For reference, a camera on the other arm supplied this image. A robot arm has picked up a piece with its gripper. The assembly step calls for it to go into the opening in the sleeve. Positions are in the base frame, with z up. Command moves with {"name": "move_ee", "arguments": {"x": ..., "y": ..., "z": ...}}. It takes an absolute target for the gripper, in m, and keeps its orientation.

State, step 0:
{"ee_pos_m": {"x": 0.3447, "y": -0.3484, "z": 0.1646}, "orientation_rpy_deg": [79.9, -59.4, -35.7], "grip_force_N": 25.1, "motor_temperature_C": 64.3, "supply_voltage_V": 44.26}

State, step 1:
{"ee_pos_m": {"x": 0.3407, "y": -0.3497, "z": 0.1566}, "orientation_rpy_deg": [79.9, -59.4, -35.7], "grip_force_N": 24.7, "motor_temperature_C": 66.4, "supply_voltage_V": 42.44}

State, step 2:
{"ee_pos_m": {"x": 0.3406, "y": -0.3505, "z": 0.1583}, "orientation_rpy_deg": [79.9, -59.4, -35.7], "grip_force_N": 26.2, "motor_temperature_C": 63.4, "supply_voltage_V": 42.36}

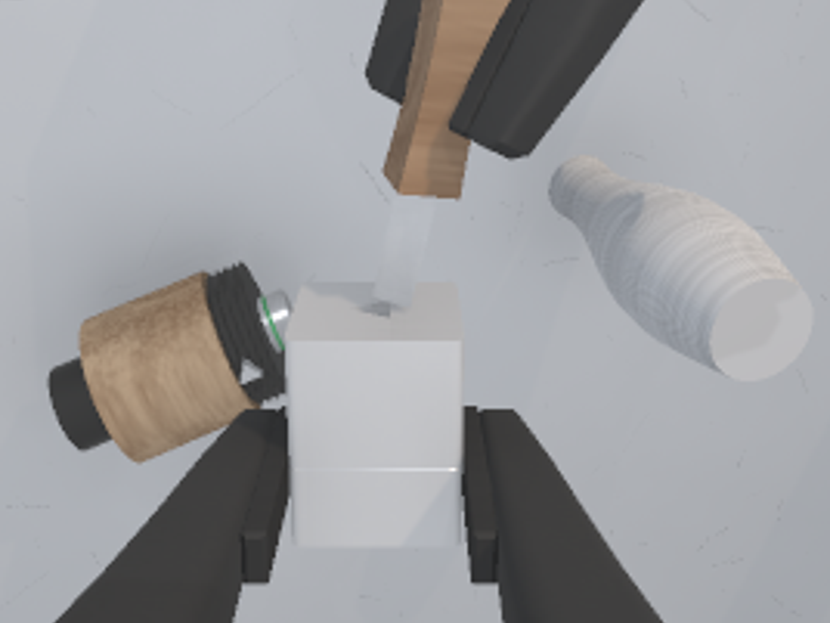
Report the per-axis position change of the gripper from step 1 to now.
{"x": -0.0001, "y": -0.0008, "z": 0.0017}
